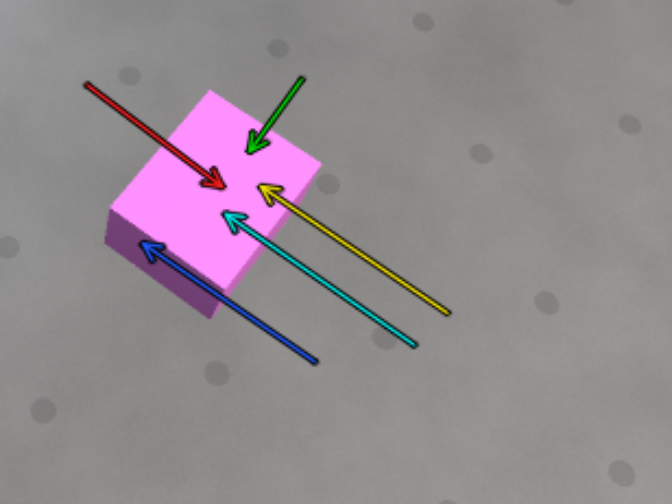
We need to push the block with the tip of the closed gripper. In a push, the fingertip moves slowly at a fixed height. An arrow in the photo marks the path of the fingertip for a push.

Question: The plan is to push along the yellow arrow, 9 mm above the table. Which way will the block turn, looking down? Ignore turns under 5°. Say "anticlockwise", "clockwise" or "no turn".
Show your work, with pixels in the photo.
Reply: The push goes from [447, 313] to [261, 186].
In the photo, it goes mostly left.
The center of mass is at [210, 204]. Projected to the push's height, it's at [208, 209].
The push's line passes above the center of mass.
Pushing left, above the center of mass, turns it counterclockwise.
Answer: anticlockwise
